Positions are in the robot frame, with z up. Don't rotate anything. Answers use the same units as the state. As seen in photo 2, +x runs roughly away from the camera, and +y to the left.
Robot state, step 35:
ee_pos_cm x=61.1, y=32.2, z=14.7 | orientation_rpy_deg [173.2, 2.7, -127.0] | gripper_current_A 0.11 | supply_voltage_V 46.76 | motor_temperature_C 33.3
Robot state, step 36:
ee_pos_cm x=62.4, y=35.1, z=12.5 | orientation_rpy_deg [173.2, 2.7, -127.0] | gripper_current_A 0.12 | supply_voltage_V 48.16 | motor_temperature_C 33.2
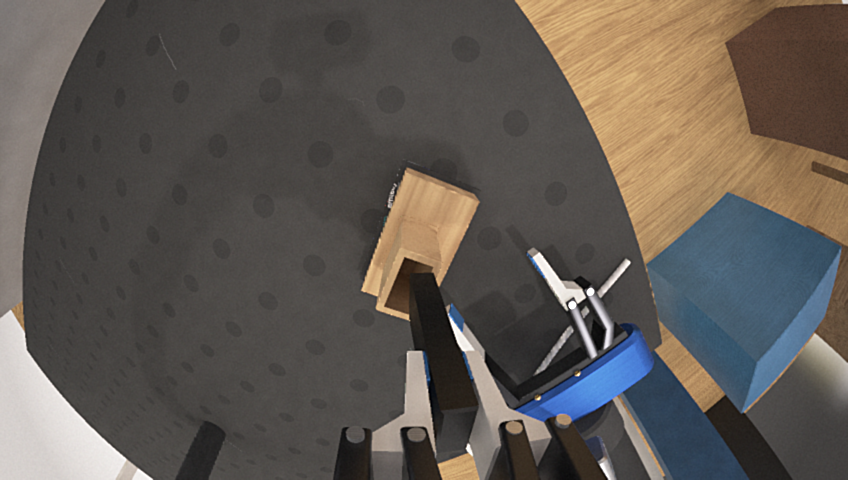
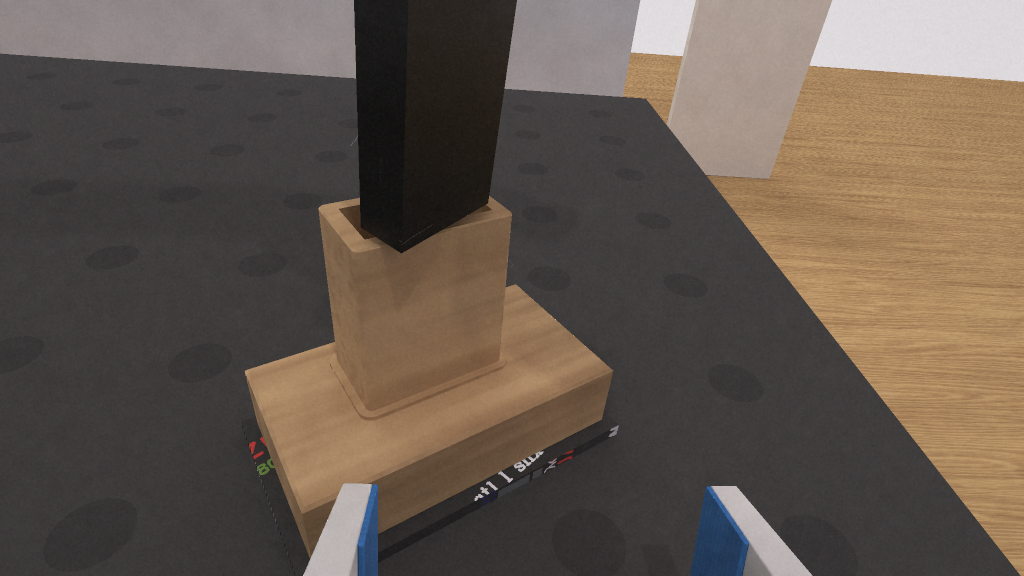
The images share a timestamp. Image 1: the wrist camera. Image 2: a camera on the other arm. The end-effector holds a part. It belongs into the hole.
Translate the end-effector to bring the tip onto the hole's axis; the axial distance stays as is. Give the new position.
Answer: x=63.0, y=35.4, z=12.5
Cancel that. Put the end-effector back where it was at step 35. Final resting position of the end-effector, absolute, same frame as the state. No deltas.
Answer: x=61.1, y=32.2, z=14.7
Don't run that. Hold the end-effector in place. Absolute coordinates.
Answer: x=62.4, y=35.1, z=12.5
